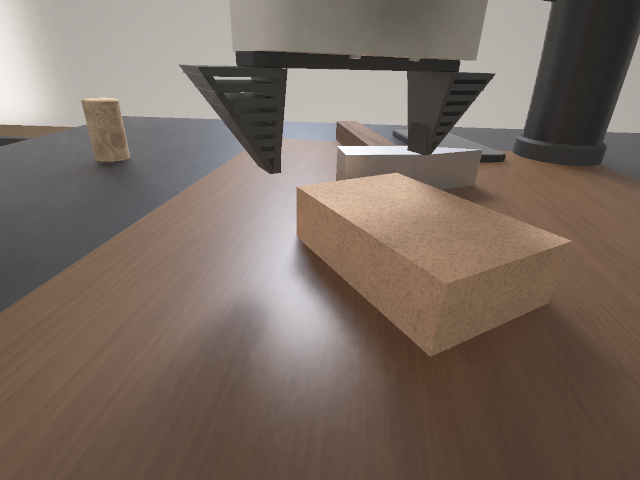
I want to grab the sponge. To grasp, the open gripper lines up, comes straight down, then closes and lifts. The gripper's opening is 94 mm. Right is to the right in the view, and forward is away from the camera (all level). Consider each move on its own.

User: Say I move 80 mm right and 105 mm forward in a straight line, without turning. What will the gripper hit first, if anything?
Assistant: Nothing

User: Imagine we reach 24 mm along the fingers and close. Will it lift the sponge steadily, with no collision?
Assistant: Yes

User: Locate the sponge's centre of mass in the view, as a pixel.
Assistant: (408, 238)

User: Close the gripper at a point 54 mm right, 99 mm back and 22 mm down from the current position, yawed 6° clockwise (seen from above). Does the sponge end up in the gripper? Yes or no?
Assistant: No

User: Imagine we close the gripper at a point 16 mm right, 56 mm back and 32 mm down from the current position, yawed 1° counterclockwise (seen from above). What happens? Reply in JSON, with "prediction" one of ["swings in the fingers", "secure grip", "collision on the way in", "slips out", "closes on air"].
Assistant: {"prediction": "collision on the way in"}

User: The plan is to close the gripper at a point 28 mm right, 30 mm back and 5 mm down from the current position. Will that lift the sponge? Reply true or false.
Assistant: false

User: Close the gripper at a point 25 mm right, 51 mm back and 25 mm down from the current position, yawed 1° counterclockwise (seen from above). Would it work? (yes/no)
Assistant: yes
